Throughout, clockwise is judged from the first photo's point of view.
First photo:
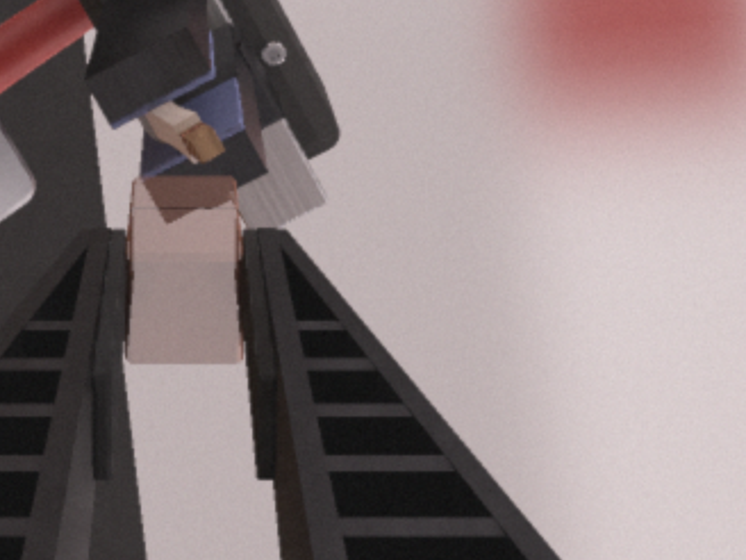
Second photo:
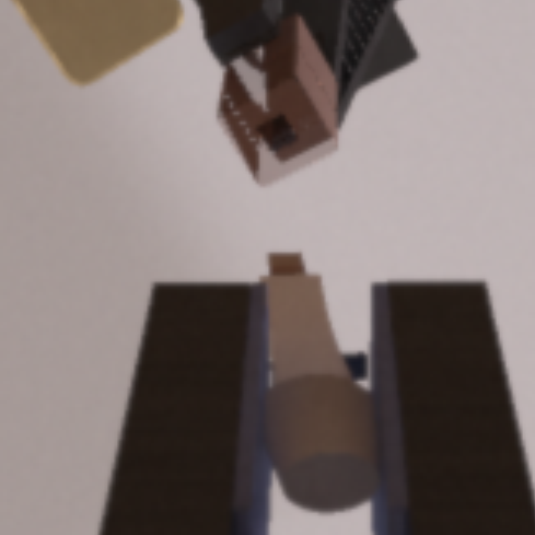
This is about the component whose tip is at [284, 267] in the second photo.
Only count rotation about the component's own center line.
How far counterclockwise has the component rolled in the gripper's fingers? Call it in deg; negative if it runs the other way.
-0.6
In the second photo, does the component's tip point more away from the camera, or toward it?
away
